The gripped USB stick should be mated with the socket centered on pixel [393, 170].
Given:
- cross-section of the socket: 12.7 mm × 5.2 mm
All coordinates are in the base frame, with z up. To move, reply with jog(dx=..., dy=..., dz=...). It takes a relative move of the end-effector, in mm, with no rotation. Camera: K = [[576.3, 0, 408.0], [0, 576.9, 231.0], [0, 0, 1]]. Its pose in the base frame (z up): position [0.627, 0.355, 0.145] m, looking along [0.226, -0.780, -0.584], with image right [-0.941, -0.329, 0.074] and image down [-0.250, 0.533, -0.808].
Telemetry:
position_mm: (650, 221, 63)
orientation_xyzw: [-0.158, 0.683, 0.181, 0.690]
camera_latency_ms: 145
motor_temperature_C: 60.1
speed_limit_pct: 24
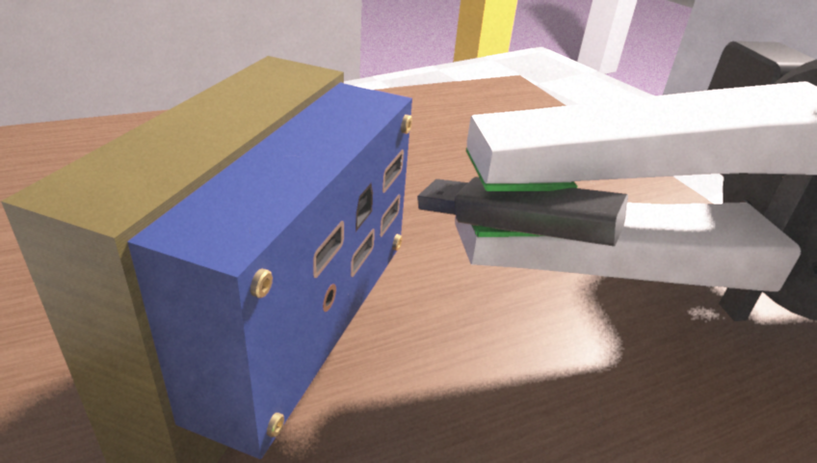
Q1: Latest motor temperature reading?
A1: 60.1 C
